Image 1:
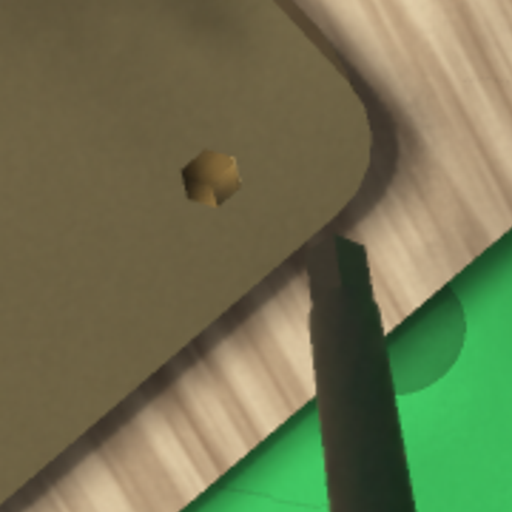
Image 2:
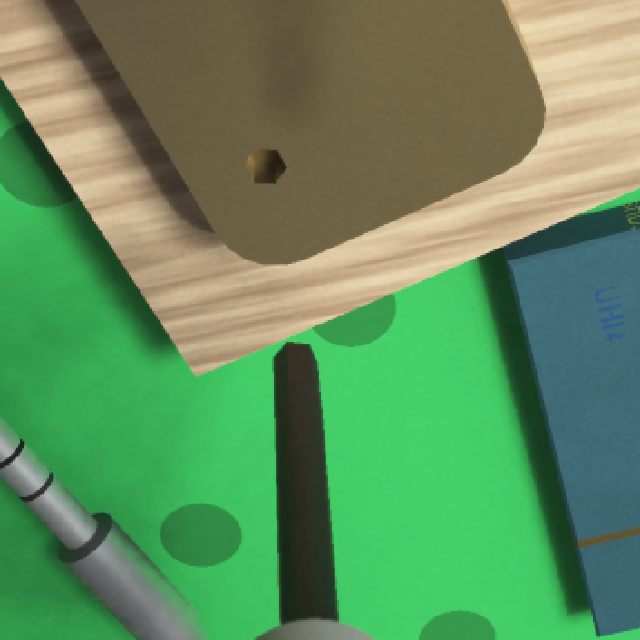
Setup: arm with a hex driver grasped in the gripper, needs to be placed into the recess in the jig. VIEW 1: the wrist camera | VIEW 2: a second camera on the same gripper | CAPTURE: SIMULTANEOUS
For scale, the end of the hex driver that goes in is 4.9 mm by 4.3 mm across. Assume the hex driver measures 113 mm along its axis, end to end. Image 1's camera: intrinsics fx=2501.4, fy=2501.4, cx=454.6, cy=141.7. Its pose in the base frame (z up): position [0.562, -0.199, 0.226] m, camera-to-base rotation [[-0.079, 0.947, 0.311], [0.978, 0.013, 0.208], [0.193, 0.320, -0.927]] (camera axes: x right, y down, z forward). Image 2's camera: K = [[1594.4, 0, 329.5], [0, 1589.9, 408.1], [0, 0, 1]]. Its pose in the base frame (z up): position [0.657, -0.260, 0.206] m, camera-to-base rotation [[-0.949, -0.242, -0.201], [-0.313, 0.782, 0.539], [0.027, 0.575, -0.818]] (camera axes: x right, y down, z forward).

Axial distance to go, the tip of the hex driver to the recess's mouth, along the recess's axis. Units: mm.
33 mm
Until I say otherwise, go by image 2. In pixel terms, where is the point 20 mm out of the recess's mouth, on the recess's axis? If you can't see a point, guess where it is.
(264,246)
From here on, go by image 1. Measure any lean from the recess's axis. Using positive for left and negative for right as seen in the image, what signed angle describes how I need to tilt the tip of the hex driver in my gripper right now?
5.3°
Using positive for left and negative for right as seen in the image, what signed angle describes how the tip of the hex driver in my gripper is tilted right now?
-5.3°
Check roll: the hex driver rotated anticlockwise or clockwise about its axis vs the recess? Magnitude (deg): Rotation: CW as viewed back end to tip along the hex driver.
4.8 degrees clockwise
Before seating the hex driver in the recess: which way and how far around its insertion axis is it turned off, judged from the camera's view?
clockwise 4.8°
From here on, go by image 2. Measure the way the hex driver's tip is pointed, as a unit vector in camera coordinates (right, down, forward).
[-0.04, -0.50, 0.87]
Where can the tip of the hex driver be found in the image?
(295,358)
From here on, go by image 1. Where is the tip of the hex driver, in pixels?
(336,263)
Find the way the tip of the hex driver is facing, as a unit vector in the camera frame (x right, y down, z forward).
[-0.10, -0.33, 0.94]
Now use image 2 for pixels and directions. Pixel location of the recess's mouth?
(265,166)
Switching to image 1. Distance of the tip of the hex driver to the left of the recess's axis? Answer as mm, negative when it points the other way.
-7
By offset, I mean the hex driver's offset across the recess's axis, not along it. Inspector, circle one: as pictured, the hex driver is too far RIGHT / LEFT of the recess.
Right
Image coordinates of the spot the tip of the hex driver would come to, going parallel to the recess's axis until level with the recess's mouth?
(278,120)
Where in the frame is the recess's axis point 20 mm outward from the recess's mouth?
(238,266)
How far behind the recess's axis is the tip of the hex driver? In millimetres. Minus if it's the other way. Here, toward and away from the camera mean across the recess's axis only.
-3
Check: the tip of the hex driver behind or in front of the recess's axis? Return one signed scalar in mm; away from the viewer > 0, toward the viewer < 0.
-3
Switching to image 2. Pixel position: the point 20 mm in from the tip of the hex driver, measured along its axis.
(300,454)
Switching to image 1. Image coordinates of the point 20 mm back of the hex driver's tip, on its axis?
(353,381)
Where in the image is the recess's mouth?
(211,178)
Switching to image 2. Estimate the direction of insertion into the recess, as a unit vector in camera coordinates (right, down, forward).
[-0.03, -0.57, 0.82]
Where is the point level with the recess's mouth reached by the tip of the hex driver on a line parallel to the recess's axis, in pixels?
(292,214)
